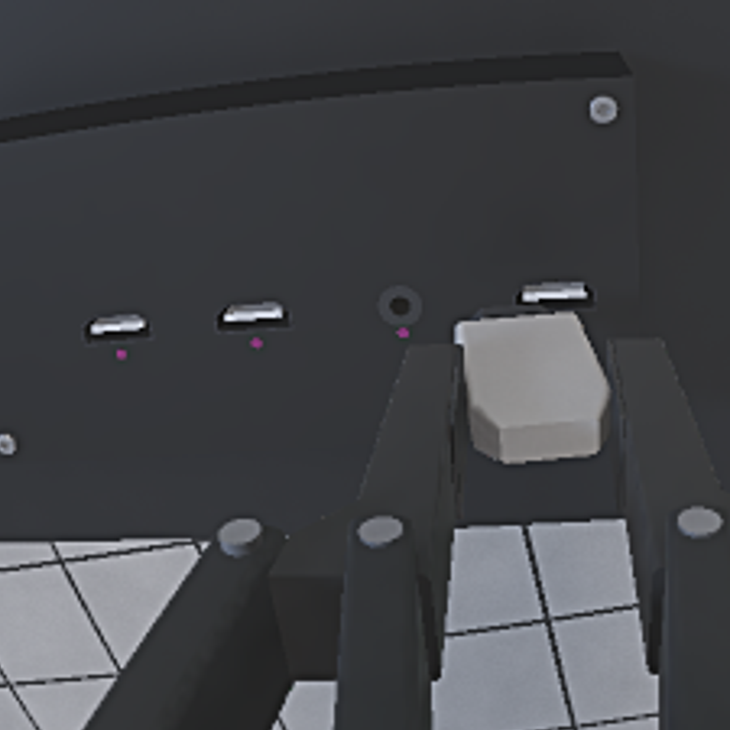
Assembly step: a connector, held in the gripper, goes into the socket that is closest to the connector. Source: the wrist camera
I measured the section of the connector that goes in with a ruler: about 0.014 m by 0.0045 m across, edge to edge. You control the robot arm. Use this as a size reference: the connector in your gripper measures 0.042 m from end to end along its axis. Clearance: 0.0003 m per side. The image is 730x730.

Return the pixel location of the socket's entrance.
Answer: (554, 296)
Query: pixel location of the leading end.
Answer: (509, 317)
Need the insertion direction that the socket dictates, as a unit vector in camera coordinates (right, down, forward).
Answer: [-0.01, -0.49, 0.87]
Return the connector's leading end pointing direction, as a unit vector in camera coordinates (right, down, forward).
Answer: [-0.14, -0.48, 0.87]
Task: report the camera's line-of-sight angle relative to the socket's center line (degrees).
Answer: 23°
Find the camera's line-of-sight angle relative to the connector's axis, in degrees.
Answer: 24°
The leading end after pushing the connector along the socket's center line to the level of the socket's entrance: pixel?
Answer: (510, 286)
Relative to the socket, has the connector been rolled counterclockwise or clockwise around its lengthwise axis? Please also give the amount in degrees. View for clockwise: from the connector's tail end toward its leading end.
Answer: Clockwise, 2°
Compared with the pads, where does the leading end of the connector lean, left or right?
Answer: Left
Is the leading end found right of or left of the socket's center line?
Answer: Left
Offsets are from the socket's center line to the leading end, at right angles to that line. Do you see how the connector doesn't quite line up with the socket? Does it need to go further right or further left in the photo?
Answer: It needs to go further right.
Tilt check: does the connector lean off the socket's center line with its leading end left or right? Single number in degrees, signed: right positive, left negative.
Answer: -8
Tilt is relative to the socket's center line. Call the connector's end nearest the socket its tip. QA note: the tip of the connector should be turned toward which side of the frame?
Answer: Right
